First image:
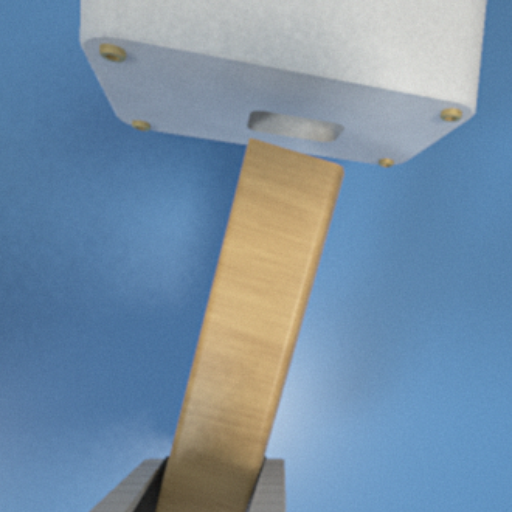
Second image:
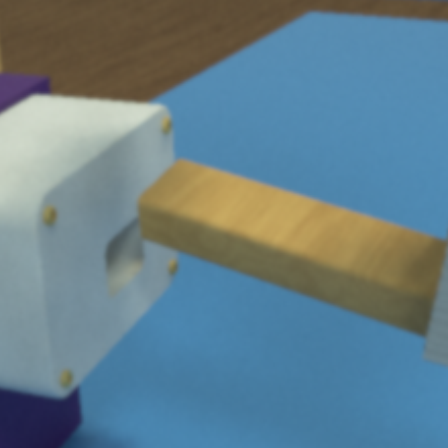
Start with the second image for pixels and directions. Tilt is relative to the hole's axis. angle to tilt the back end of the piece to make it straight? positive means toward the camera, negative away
-7.1°
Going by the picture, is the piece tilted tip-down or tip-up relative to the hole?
tip-up
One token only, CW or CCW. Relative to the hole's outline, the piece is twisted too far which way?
CCW
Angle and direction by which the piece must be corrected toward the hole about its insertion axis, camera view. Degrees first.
14.3° clockwise
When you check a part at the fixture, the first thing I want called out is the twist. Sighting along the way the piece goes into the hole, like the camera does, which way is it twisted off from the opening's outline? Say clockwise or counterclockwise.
counterclockwise
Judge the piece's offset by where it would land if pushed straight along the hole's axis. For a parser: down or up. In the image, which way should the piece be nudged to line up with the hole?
down
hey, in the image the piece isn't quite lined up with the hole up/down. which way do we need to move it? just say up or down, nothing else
down
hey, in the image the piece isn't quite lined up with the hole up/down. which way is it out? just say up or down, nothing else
up
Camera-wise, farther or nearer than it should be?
Nearer
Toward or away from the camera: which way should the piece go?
Away from the camera
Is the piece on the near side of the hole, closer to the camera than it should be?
Yes
